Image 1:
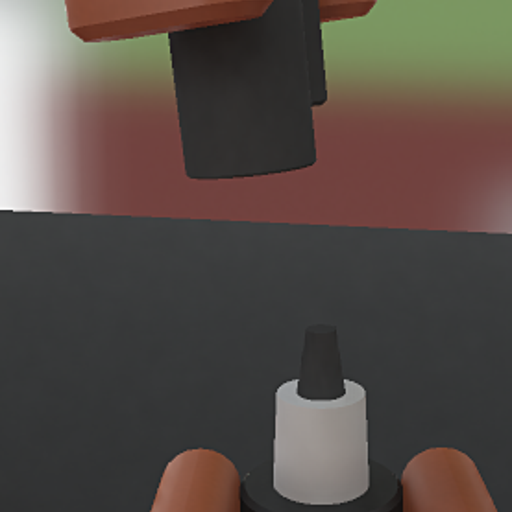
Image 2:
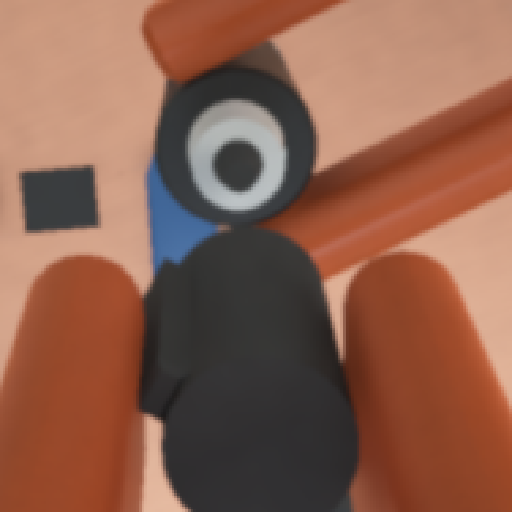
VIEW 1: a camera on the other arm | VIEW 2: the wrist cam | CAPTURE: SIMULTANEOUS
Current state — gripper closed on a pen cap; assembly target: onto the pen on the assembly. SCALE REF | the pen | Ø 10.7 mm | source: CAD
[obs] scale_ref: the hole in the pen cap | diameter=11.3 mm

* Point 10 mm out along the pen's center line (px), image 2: (242, 196)
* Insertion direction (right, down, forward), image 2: [0.00, -0.08, 1.00]
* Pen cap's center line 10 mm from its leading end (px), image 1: (240, 73)
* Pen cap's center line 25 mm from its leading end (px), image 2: (258, 425)
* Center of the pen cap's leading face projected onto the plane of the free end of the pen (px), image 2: (242, 255)
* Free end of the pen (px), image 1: (320, 328)
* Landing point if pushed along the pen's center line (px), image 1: (254, 320)
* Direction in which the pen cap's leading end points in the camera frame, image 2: [-0.01, -0.18, 0.98]
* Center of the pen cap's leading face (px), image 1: (251, 169)
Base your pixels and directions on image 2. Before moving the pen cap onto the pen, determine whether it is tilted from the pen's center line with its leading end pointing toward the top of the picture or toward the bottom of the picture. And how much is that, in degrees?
Up, 6°
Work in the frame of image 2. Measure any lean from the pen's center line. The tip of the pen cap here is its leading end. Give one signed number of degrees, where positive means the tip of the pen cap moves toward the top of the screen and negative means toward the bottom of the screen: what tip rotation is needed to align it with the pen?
-6
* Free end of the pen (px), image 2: (239, 177)
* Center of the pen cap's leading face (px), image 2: (247, 299)
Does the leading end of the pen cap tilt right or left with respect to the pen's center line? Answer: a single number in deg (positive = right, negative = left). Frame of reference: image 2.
0
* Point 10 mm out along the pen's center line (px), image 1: (320, 237)
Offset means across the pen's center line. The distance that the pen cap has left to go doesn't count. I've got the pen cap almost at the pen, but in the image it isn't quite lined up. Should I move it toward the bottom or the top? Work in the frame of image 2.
top
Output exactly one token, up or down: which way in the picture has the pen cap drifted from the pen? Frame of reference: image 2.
down
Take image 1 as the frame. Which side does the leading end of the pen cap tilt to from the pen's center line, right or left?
Right
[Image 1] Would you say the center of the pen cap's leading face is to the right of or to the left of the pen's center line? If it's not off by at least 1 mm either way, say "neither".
Left
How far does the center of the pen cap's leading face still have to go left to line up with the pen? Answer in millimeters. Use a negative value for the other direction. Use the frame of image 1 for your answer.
-7.2
